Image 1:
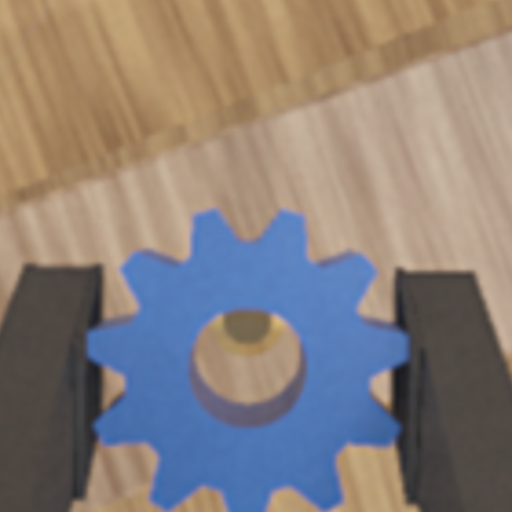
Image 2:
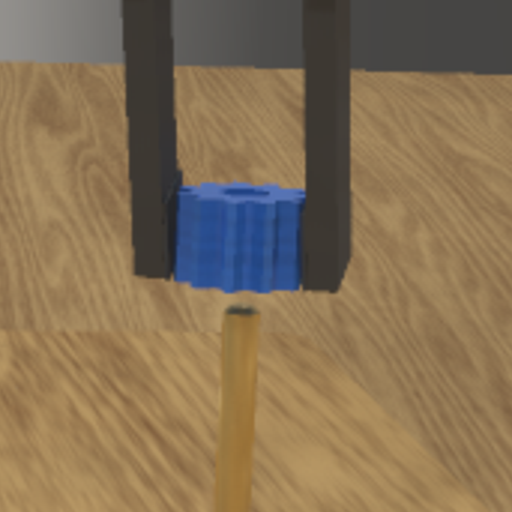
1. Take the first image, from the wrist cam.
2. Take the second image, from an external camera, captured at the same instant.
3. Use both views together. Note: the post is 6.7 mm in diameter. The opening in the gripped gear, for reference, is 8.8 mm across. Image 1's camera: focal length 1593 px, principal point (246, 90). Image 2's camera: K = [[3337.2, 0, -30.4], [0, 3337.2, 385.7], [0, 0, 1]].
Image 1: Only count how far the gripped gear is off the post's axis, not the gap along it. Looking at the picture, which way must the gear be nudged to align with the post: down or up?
Up
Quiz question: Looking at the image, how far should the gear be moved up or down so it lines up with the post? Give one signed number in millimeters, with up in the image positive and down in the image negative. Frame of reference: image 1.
+2.2 mm
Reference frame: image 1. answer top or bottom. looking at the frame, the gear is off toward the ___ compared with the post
bottom
